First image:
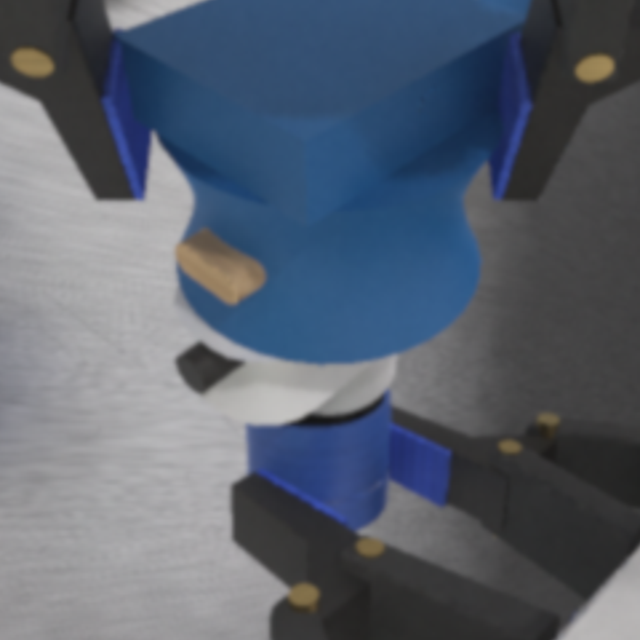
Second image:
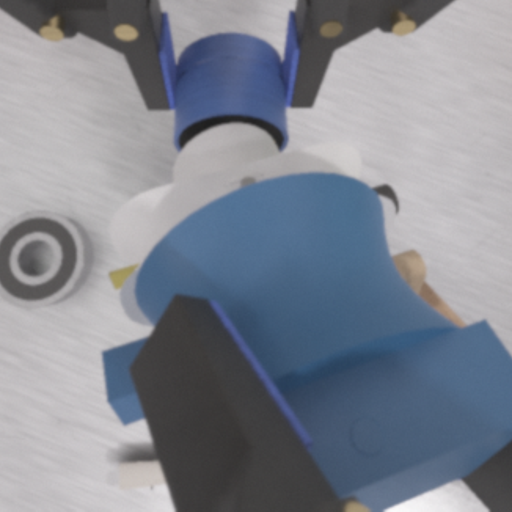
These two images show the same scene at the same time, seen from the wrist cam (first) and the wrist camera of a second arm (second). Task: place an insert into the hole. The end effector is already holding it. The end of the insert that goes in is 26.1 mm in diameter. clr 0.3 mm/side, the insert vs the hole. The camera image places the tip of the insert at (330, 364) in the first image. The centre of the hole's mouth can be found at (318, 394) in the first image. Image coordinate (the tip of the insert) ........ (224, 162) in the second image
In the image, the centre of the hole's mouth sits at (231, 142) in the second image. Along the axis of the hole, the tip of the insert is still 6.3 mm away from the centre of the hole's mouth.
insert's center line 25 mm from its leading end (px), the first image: (330, 270)
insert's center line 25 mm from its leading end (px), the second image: (258, 245)
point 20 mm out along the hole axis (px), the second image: (232, 217)
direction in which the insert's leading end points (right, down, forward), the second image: [-0.31, -0.66, 0.69]
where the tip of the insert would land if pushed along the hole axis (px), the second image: (224, 139)
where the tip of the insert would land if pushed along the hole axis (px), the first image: (330, 393)
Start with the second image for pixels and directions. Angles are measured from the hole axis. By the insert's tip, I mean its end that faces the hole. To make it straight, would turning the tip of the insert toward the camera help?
Yes
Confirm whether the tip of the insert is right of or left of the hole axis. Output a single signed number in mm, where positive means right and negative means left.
-1.8
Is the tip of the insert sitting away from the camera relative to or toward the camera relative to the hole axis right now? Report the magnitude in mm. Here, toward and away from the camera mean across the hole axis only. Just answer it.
1.6 mm toward
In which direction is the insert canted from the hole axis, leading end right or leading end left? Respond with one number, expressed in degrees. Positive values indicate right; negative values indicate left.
-16
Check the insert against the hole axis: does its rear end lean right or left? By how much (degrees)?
16° right
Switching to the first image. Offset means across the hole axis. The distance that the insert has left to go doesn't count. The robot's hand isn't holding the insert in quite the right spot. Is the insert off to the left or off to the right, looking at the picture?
It's off to the right.
